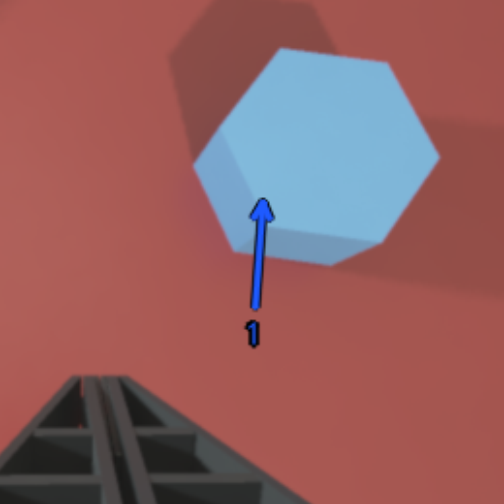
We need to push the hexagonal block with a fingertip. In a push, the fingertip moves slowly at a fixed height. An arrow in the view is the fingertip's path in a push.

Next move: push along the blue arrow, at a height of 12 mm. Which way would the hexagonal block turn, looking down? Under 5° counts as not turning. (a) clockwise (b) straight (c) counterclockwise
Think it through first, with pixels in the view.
The push goes from (255, 306) to (263, 202).
In the view, it goes mostly up.
The center of mass is at (306, 161). Projected to the push's height, it's at (299, 168).
The push's line passes left of the center of mass.
Pushing up, left of the center of mass, turns it clockwise.
Answer: a
